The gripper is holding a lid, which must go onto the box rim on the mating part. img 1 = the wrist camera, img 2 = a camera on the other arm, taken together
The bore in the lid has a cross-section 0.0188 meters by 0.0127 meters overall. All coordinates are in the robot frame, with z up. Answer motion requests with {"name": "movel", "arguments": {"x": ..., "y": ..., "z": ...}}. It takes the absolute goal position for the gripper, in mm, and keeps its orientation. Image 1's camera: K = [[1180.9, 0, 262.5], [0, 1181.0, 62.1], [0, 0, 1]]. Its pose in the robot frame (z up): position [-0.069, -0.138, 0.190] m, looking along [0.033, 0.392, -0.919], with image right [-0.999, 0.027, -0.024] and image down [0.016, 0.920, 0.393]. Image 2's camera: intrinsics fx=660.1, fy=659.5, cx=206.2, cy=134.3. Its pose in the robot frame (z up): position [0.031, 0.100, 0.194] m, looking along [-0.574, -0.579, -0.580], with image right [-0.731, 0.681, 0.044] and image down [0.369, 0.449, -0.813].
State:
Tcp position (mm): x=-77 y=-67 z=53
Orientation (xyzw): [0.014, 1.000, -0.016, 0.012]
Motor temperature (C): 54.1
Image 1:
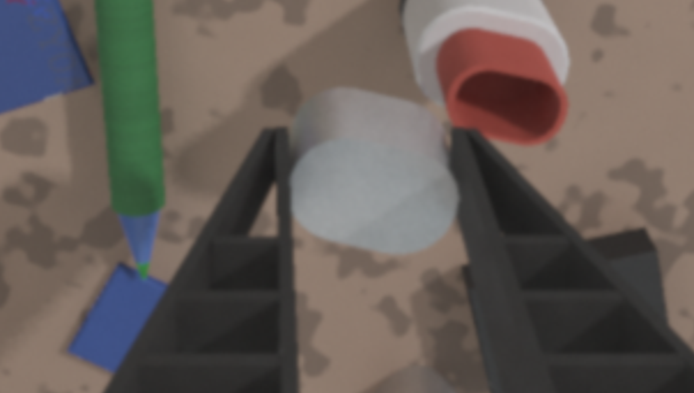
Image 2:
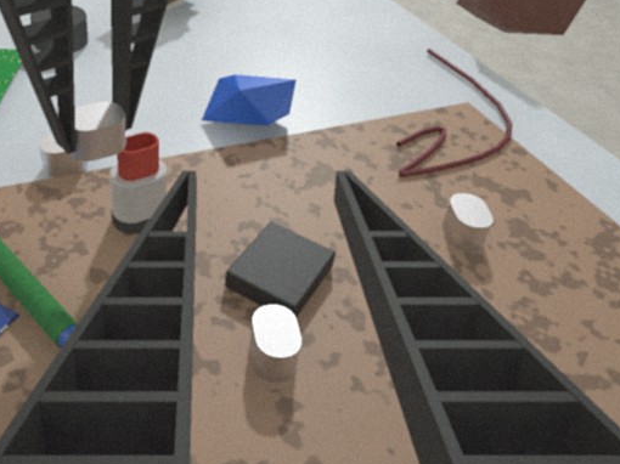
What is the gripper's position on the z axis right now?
53 mm
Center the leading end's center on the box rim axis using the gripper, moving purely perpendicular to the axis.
{"name": "movel", "arguments": {"x": -97, "y": -68, "z": 53}}
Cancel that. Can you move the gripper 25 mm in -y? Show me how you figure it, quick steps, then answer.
Now at x=-77 y=-67 z=53
Move by x=0 y=-25 z=0
x: -77 + 0 = -77
y: -67 - 25 = -92
z: 53 + 0 = 53
=> {"name": "movel", "arguments": {"x": -77, "y": -92, "z": 53}}
